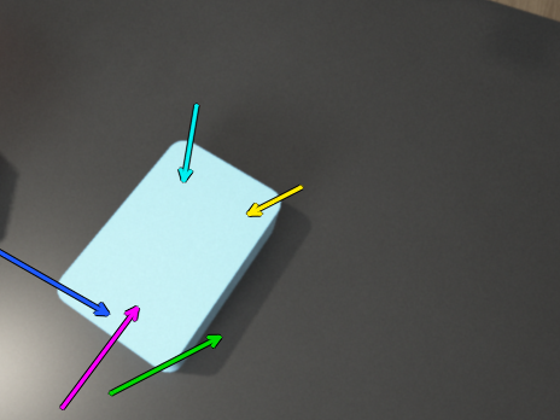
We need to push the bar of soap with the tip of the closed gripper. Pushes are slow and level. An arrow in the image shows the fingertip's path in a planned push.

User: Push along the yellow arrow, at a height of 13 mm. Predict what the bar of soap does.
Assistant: It slides along with almost no turn.
